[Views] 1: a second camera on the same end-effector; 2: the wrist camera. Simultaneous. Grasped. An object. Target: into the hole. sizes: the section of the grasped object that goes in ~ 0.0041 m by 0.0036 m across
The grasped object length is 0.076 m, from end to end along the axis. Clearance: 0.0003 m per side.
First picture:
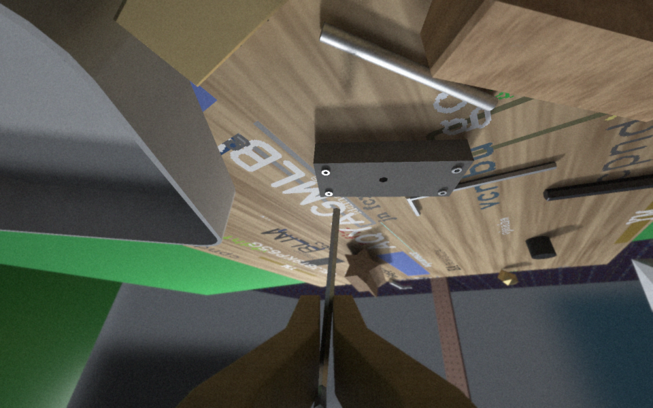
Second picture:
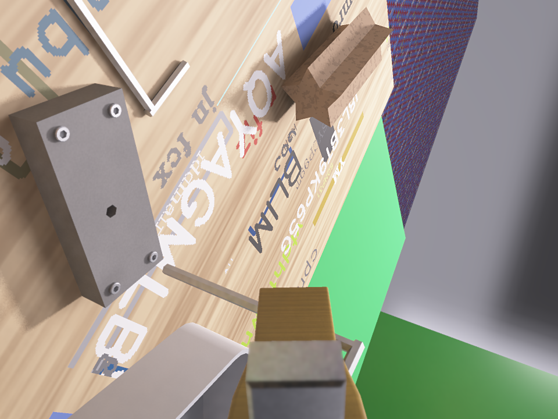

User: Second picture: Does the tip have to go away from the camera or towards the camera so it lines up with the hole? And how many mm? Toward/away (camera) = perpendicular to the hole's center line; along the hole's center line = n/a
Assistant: 21 mm towards
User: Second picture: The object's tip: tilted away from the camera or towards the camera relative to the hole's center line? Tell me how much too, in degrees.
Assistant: 4 degrees towards
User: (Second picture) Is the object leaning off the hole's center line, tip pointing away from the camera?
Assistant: No
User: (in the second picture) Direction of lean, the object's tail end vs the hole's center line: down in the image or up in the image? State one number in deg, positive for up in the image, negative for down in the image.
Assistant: 0
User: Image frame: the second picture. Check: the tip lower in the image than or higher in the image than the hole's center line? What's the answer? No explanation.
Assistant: Lower
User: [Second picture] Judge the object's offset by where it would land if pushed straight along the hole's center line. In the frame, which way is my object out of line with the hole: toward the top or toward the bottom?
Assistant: bottom
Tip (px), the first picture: [336, 209]
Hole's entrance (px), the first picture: [383, 179]
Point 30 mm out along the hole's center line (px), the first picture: [388, 234]
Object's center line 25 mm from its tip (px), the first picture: [332, 258]
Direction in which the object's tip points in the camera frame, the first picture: [0.10, -0.89, 0.45]
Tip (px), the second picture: [165, 268]
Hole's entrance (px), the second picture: [111, 211]
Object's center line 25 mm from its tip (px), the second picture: [222, 292]
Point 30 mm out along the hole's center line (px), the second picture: [178, 235]
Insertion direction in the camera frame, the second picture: [-0.87, -0.25, 0.43]
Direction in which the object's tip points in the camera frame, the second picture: [-0.88, -0.28, 0.38]
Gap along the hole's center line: 15 mm
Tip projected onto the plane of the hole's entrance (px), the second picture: [136, 256]
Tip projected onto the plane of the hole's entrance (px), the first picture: [337, 185]
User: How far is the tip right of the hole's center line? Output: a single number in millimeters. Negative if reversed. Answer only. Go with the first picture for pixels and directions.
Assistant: -24
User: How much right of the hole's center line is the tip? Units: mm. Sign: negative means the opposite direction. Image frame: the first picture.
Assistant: -24
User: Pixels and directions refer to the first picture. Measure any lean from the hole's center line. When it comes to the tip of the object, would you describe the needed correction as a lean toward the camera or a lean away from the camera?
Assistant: Away
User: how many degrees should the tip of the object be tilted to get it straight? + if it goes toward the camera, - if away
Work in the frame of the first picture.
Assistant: -2°
